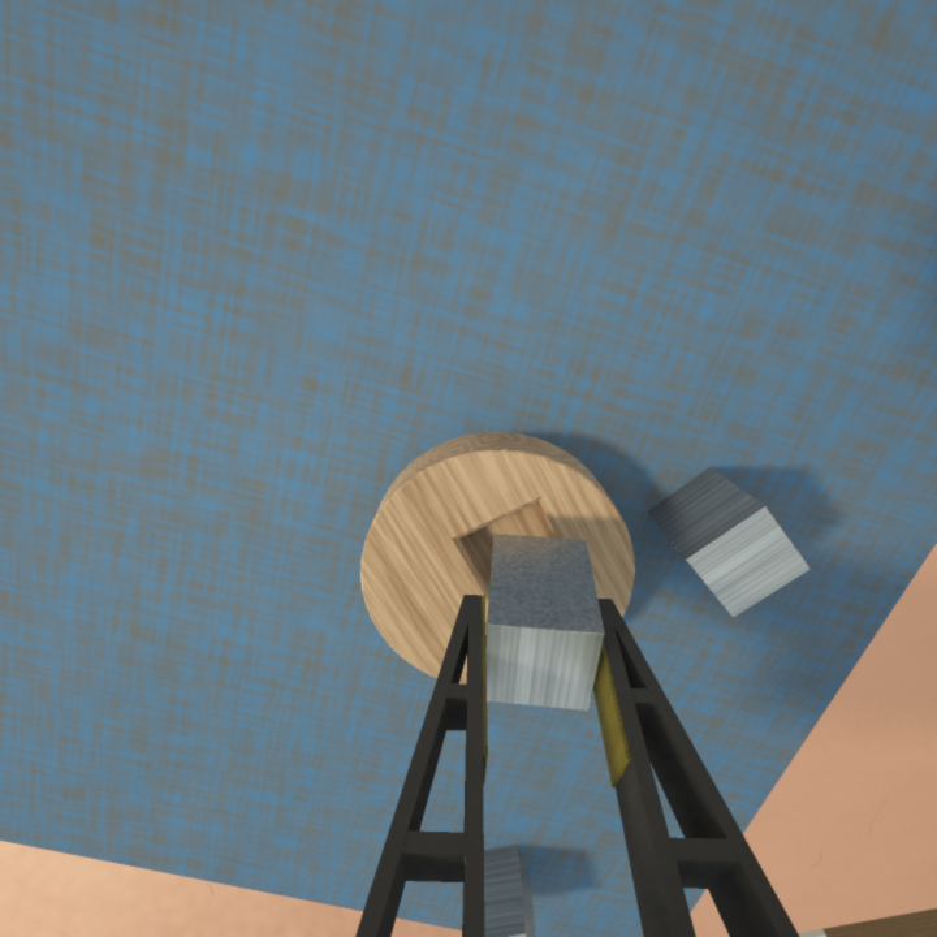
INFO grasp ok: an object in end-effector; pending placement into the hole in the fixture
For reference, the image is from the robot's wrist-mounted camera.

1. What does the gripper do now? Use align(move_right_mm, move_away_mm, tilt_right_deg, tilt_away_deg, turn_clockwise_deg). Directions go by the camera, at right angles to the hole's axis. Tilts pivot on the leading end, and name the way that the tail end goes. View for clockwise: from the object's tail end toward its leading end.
align(-4.0, 0.9, 7, -8, -29)
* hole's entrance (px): [518, 557]
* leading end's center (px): [535, 572]
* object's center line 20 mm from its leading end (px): [538, 627]
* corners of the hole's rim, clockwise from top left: [459, 540], [539, 503], [576, 574], [498, 607]
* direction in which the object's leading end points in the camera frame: [0.09, -0.47, 0.88]
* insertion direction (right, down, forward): [0.00, -0.32, 0.95]
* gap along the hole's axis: 11.3 mm
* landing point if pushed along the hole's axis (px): [531, 552]
